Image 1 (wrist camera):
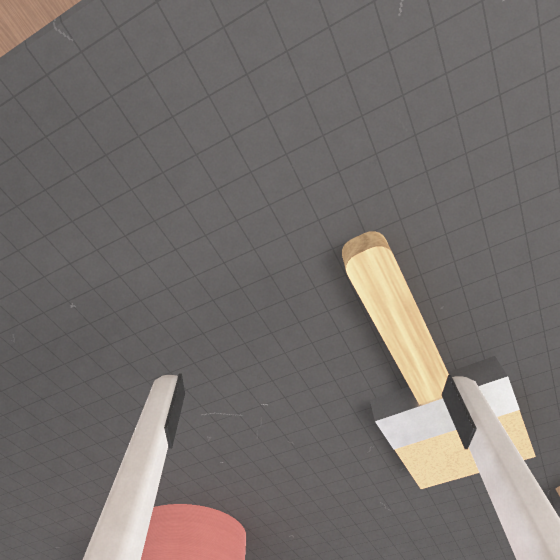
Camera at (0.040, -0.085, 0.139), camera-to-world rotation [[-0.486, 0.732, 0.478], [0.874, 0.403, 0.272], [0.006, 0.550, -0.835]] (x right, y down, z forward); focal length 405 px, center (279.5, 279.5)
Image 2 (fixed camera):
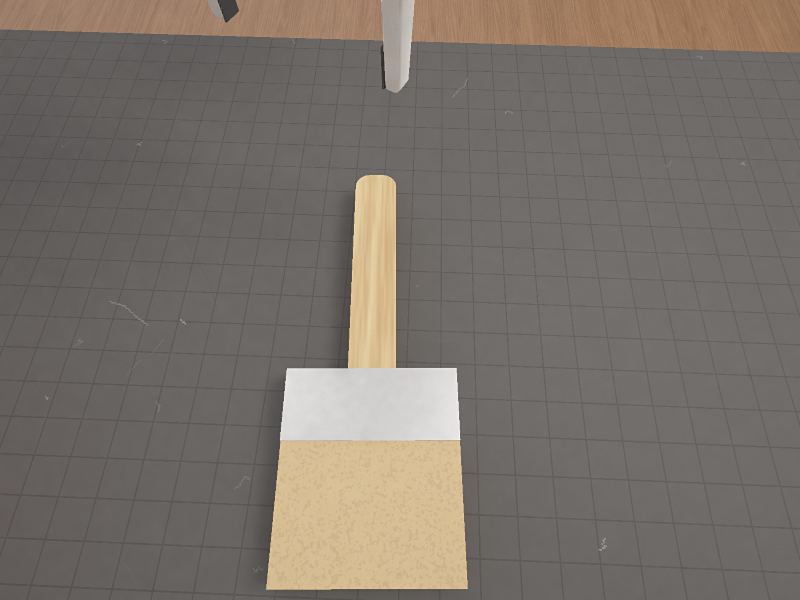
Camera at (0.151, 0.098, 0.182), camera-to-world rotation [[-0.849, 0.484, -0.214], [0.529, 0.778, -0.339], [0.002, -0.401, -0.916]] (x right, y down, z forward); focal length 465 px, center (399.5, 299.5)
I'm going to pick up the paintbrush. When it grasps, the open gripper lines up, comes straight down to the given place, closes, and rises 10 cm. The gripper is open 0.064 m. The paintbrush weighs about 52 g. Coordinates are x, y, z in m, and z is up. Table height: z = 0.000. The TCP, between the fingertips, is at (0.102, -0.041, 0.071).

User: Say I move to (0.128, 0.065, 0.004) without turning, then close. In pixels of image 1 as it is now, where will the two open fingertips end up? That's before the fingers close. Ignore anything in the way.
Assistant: (396, 384) and (528, 385)

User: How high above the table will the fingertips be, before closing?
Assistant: 0.004 m

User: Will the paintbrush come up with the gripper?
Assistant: Yes.
